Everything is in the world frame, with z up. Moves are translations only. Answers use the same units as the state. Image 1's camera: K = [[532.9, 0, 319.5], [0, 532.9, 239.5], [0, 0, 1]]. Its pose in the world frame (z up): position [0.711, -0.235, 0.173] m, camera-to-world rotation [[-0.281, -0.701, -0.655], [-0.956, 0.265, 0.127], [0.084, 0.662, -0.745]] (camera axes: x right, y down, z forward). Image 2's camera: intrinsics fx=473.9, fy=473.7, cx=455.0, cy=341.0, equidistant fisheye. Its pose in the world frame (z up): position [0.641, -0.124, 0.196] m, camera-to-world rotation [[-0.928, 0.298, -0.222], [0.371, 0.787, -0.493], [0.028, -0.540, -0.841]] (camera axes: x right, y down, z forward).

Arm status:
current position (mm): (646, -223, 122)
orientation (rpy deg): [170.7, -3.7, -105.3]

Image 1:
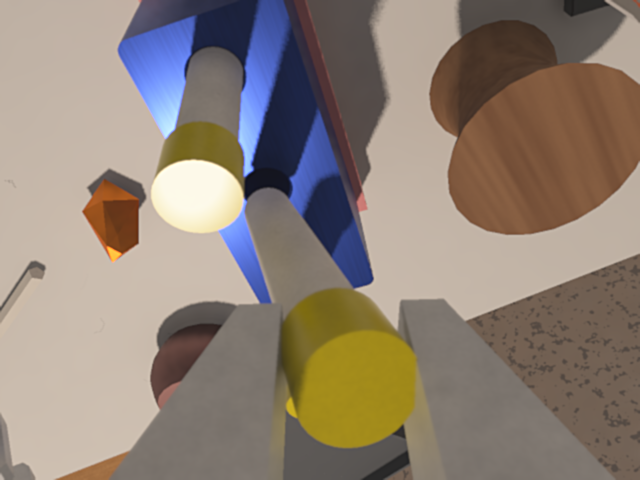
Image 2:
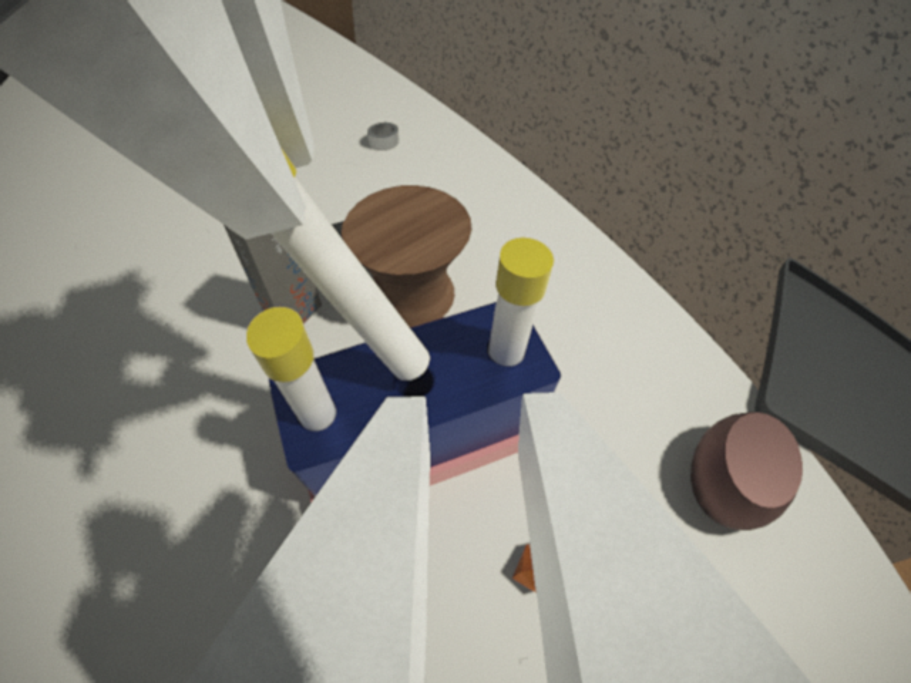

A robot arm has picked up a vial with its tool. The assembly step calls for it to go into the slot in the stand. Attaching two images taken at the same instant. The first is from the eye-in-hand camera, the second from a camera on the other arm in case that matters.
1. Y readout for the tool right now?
-223
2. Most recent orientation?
[170.7, -3.7, -105.3]
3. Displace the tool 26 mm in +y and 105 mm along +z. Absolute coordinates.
(646, -197, 227)
